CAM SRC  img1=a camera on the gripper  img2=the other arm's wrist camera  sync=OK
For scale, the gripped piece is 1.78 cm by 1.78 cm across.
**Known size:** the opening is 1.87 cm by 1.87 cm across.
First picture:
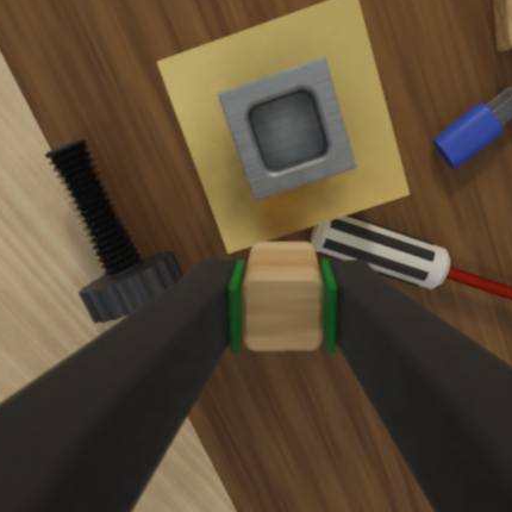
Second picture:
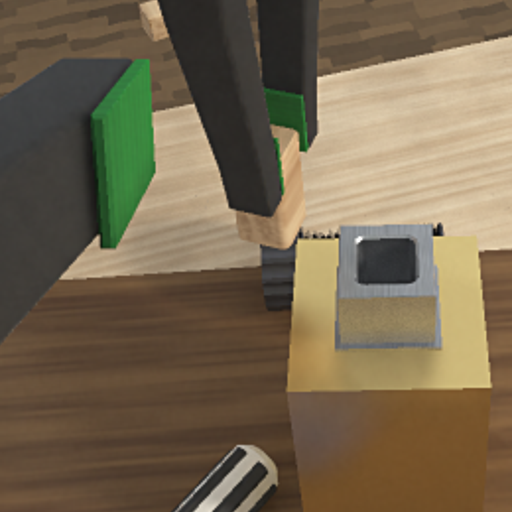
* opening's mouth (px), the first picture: [288, 131]
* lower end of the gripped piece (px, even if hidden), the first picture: [282, 271]
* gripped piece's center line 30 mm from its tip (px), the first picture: [282, 305]
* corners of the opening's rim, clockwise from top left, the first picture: [244, 108], [311, 84], [332, 154], [267, 176]
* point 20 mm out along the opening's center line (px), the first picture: [289, 133]
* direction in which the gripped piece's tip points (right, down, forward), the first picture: [-0.02, -0.28, 0.96]
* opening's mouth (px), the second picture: [386, 259]
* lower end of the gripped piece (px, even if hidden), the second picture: [272, 226]
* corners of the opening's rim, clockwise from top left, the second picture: [356, 237], [415, 236], [417, 281], [355, 283]
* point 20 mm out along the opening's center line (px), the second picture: [384, 214]
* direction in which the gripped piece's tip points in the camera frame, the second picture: [0.03, 0.76, 0.65]
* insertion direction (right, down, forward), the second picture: [0.03, 0.76, 0.65]
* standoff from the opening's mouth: 1 mm
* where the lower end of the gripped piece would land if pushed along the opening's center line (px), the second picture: [273, 229]
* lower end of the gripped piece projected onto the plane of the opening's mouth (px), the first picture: [282, 270]
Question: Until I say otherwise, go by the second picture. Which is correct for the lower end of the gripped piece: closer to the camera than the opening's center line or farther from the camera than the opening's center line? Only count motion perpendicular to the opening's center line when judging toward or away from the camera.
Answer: farther
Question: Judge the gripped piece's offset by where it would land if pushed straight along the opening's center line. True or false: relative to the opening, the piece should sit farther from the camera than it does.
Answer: False
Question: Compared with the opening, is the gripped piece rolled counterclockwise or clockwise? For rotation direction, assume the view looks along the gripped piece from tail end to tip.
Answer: clockwise
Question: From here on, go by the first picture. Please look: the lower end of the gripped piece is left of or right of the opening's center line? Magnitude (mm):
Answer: left, 2 mm
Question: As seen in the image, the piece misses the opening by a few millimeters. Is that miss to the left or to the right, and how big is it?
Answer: To the left, 2 mm
